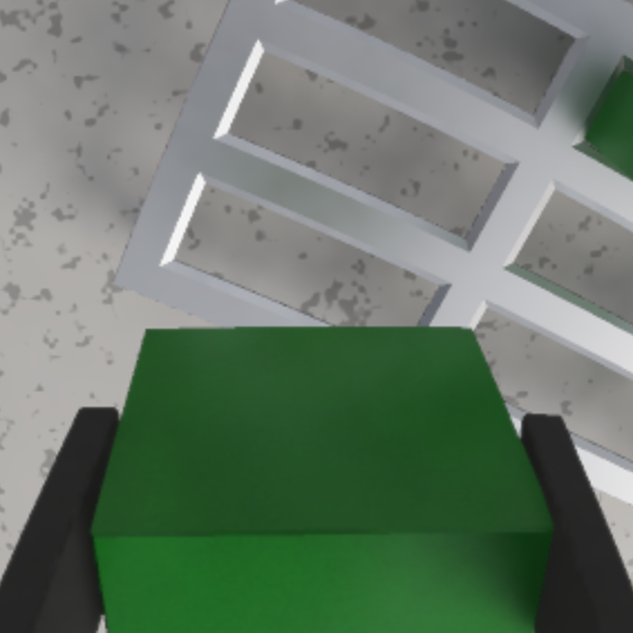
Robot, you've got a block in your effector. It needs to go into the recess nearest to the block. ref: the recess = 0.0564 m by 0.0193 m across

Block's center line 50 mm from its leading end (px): (321, 547)
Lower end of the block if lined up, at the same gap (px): (300, 371)
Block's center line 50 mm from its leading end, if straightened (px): (302, 541)
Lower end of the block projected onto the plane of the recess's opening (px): (313, 273)

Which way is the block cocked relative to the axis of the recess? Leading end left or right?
Left

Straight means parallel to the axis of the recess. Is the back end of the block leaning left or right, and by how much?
Right, 3°

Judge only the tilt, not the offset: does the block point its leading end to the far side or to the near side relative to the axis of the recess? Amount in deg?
Near side, 1°

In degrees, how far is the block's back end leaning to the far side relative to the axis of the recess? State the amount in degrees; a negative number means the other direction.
1

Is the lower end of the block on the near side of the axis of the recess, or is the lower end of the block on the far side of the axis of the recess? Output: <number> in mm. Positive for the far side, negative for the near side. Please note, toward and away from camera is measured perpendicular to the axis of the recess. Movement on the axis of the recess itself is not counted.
0.0
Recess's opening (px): (306, 272)
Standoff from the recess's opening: 51.4 mm

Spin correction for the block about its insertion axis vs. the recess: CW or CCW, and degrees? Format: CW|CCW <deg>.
CW 24

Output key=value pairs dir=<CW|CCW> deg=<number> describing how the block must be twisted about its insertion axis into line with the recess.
dir=CW deg=24

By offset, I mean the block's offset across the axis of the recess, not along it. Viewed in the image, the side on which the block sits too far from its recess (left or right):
Right

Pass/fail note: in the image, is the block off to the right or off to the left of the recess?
Off to the right
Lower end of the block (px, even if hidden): (309, 372)
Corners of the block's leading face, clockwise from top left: (149, 330), (468, 328), (459, 414), (155, 417)
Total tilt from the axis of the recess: 3°
